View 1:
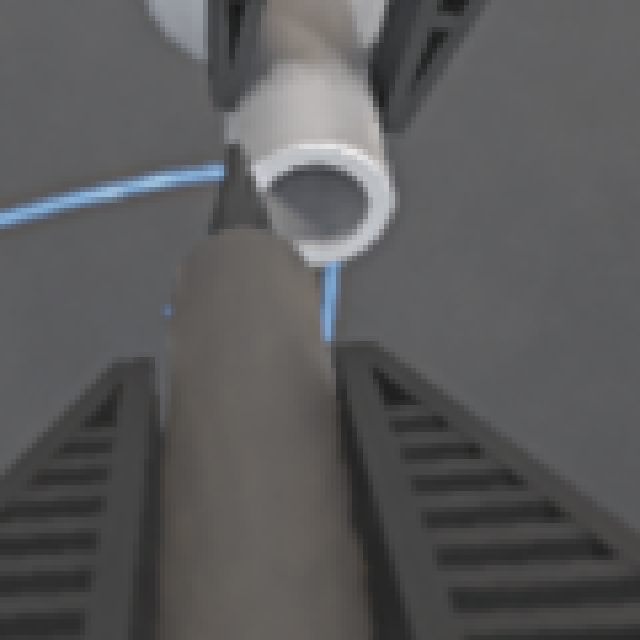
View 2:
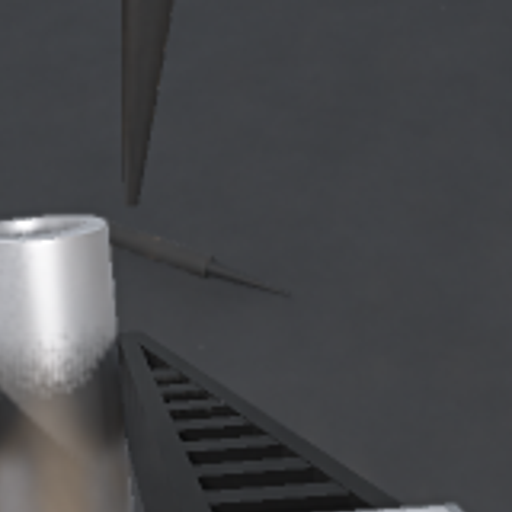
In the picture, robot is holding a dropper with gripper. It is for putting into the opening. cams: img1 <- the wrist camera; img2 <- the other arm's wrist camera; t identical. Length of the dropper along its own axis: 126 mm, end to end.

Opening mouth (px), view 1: (313, 207)
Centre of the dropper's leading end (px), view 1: (236, 148)
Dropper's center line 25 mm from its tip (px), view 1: (240, 213)
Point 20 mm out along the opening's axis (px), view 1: (329, 316)
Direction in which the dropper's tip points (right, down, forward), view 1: [0.08, -0.25, 0.96]
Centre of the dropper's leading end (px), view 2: (130, 203)
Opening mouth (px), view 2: (30, 227)
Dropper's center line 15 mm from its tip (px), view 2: (140, 85)
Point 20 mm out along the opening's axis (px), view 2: (15, 72)
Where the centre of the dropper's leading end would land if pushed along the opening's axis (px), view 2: (132, 228)
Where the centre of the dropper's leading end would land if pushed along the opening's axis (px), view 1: (235, 133)
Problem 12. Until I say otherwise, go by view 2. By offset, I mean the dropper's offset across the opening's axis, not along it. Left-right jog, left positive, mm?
12.5 mm
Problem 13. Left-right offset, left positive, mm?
-12.5 mm
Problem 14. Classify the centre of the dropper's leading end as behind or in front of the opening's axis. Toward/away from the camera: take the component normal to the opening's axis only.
In front
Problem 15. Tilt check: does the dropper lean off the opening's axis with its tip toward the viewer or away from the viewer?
Away
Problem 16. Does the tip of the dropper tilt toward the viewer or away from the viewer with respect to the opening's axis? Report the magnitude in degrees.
20 degrees away
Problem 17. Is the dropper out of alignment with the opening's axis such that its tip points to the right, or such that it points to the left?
Left
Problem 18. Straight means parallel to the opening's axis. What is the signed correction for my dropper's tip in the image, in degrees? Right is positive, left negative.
8°
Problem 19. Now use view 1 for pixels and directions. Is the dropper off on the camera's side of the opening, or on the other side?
the camera's side
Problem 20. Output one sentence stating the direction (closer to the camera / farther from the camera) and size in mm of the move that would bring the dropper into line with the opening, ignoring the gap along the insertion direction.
Move it 13.0 mm farther from the camera.
